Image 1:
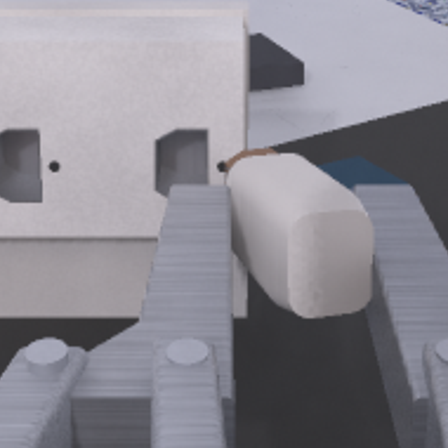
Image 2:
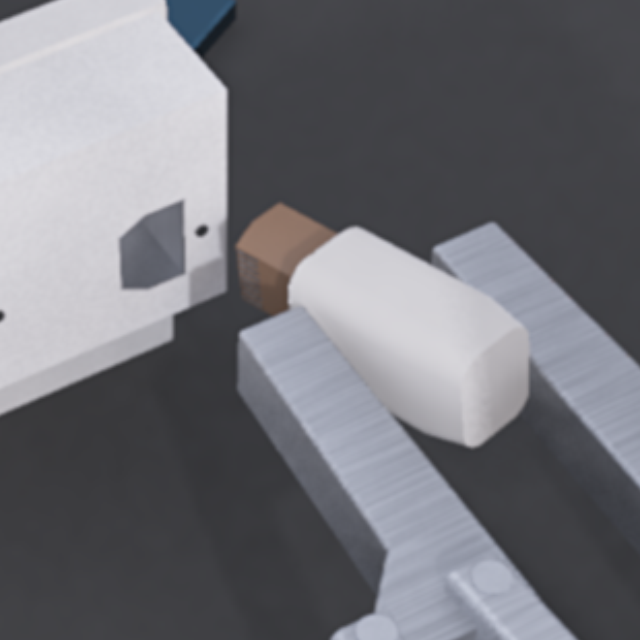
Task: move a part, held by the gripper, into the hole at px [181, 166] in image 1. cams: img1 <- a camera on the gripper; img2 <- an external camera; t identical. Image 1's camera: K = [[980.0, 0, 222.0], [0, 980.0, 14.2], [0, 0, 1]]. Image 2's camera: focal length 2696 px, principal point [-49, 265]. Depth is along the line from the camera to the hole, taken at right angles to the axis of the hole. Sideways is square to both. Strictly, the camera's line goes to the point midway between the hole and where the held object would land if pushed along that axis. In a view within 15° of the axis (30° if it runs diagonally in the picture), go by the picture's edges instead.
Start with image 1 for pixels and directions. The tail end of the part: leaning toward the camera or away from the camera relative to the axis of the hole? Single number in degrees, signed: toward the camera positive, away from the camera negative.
9
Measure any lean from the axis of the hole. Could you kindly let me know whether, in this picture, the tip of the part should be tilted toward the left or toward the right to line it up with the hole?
The tip should be tilted toward the right.
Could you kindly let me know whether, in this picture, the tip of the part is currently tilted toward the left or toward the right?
The tip is tilted toward the left.
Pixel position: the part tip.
[247, 185]
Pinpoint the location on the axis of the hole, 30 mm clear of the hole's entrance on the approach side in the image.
[173, 246]
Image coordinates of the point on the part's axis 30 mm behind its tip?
[307, 241]
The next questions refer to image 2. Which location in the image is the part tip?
[260, 255]
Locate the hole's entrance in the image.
[152, 250]
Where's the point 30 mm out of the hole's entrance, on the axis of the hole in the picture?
[273, 402]
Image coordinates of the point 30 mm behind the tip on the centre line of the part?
[437, 354]
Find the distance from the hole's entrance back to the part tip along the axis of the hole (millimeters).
7.7 mm
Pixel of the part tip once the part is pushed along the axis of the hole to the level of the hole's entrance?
[229, 218]
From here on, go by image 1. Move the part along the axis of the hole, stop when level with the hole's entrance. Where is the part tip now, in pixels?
[246, 167]
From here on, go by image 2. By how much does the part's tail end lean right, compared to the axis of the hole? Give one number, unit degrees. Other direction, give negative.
17
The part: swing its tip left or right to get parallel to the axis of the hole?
Right
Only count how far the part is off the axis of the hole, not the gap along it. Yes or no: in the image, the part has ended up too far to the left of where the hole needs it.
No
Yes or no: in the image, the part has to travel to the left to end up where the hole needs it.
Yes
